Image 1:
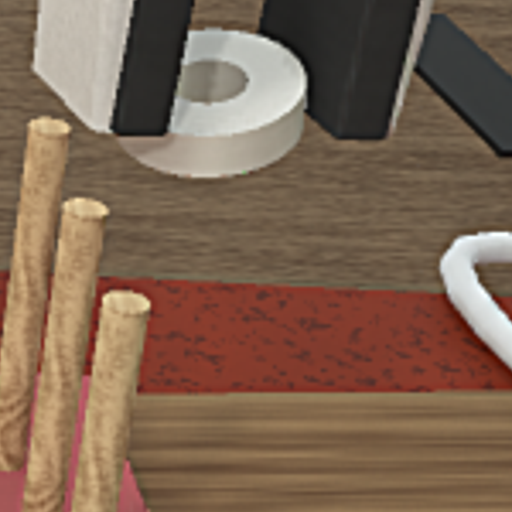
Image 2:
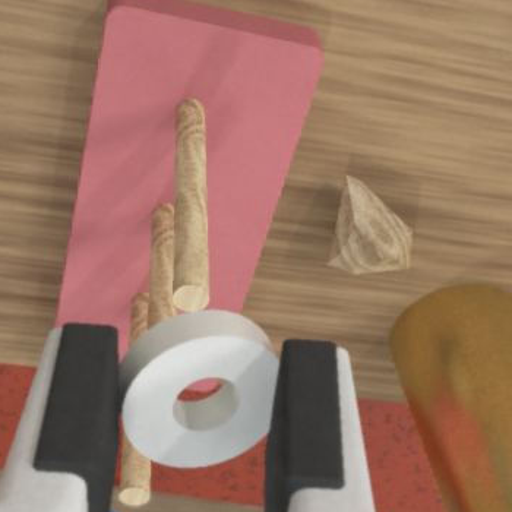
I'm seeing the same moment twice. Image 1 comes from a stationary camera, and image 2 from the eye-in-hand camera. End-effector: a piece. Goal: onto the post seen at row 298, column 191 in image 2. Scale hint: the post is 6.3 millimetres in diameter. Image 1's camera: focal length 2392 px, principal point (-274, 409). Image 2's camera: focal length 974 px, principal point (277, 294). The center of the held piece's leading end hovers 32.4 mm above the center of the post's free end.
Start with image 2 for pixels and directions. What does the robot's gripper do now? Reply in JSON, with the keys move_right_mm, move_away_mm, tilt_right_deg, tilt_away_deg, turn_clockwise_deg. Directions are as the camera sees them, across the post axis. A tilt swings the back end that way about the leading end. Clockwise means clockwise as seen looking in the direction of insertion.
{"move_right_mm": -0.7, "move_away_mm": 15.2, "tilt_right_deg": -13, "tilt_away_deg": 8, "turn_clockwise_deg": 0}
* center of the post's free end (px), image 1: (126, 302)
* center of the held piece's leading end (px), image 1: (208, 124)
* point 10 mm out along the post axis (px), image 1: (136, 234)
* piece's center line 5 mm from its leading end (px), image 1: (208, 90)
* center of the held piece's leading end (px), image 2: (195, 375)
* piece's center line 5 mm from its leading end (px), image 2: (204, 398)
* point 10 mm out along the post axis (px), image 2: (191, 339)
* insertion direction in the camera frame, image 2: [-0.07, -0.67, 0.74]
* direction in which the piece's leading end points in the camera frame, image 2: [-0.29, -0.55, 0.78]
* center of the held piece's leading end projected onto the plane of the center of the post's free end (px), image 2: (194, 230)
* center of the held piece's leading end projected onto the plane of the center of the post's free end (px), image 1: (169, 357)
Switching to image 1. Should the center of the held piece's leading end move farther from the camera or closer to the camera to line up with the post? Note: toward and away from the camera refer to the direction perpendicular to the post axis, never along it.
farther
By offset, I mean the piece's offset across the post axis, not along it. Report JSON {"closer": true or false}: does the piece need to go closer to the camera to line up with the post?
{"closer": false}
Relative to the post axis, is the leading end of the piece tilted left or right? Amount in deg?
8° right
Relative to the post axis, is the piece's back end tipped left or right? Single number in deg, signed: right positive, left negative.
-8
